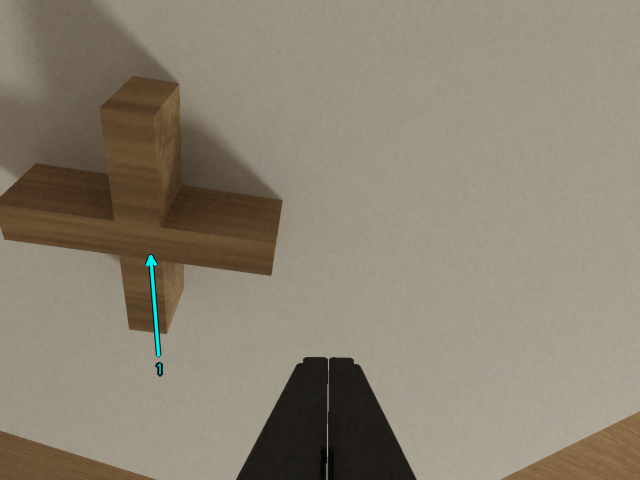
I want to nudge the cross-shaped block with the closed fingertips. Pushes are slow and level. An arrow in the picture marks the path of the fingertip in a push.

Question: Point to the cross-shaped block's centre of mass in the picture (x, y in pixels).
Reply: (151, 218)
